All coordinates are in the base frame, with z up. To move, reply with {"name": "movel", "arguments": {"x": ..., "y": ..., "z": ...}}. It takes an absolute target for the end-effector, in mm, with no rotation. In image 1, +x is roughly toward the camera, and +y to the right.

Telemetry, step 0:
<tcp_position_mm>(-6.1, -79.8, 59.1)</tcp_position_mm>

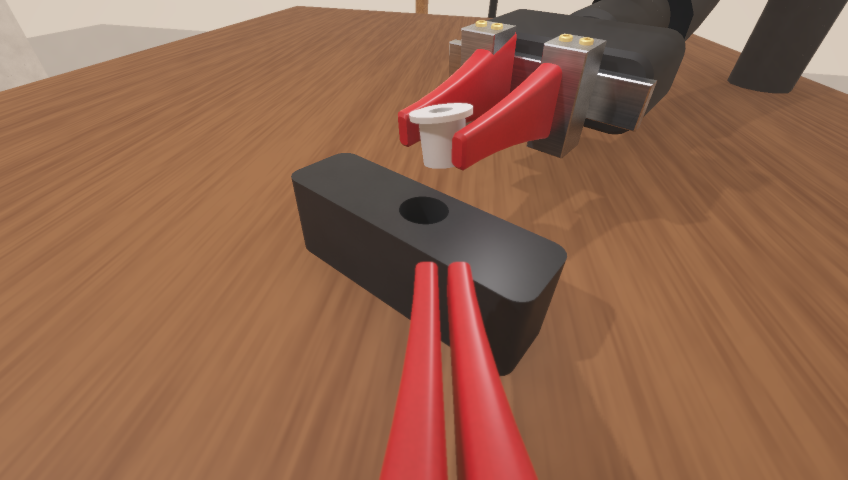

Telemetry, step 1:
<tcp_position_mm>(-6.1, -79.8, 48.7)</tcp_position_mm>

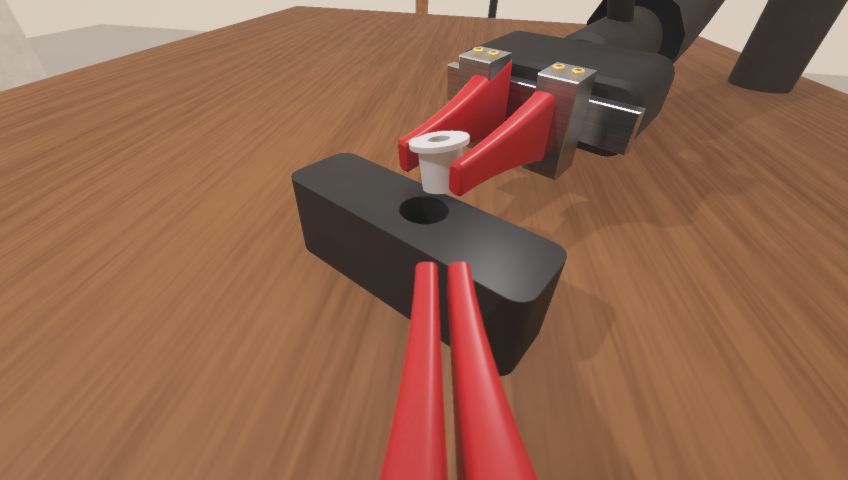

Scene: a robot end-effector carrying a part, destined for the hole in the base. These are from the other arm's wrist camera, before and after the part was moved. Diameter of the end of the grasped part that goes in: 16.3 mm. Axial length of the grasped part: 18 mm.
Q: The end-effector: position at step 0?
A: (-6.1, -79.8, 59.1)
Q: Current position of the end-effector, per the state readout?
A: (-6.1, -79.8, 48.7)
